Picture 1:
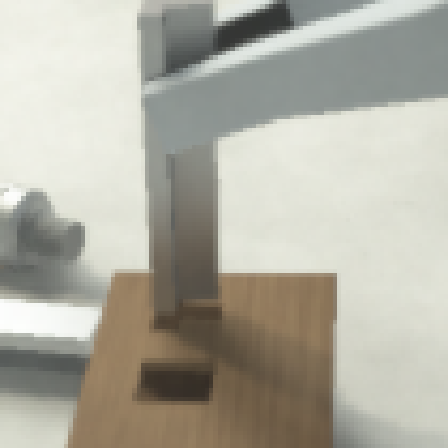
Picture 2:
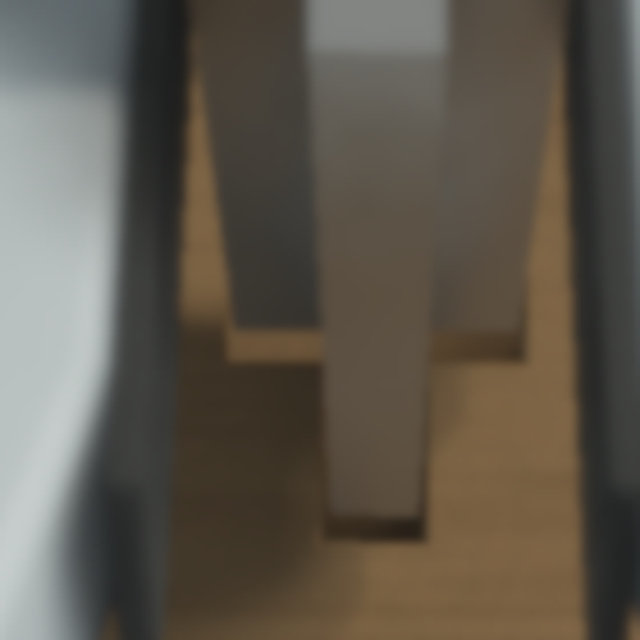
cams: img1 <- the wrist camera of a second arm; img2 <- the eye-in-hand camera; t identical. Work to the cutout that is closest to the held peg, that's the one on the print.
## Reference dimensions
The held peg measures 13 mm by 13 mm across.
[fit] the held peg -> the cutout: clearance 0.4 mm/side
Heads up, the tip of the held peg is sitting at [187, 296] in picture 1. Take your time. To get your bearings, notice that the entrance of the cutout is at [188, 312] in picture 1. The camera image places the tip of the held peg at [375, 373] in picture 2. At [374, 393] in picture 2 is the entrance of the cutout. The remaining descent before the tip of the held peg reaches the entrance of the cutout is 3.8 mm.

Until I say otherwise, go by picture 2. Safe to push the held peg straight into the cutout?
Yes. It's lined up and straight, so guide it straight in.
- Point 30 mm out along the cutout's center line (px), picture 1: [183, 177]
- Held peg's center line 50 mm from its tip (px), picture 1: [179, 55]
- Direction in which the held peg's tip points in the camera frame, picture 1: [0.08, 0.75, 0.65]
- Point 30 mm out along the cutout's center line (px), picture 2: [379, 194]
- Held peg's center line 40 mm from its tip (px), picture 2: [377, 73]
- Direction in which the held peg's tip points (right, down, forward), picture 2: [0.00, 0.38, 0.92]
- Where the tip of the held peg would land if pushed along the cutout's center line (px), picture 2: [375, 394]
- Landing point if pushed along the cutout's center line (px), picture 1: [188, 312]
